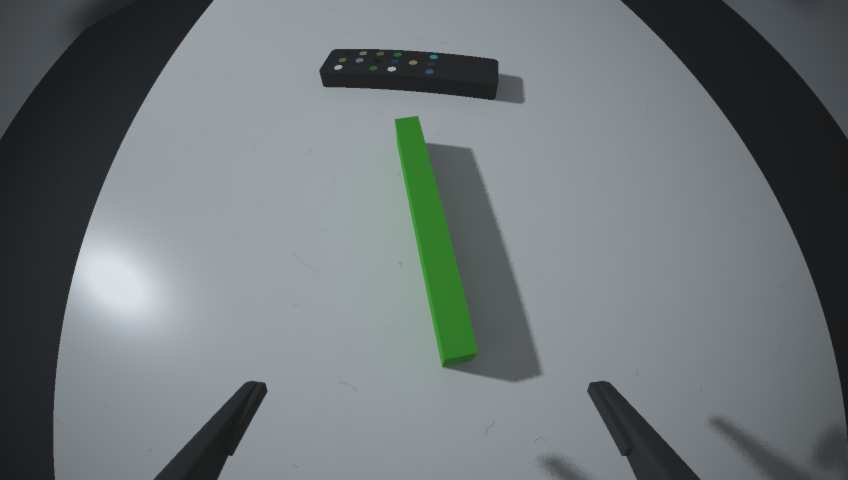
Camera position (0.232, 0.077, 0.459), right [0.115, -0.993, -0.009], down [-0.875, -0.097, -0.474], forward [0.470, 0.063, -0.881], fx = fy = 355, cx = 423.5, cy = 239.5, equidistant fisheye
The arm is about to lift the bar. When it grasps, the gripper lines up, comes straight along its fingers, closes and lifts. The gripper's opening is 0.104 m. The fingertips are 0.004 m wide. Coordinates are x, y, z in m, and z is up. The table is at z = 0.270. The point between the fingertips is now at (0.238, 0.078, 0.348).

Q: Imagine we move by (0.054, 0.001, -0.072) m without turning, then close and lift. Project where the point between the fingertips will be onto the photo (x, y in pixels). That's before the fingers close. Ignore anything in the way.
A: (436, 303)

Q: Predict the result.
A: It's held firmly, and lifts cleanly.

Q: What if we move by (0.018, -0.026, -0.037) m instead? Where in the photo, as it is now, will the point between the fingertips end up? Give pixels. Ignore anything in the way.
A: (493, 365)

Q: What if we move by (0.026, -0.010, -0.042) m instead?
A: (456, 345)

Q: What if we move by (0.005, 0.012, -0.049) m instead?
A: (401, 388)

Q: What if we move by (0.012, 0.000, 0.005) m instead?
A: (431, 357)

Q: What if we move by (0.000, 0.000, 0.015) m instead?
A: (427, 393)

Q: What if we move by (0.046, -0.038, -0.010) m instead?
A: (541, 281)

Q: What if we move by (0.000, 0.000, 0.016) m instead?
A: (427, 393)
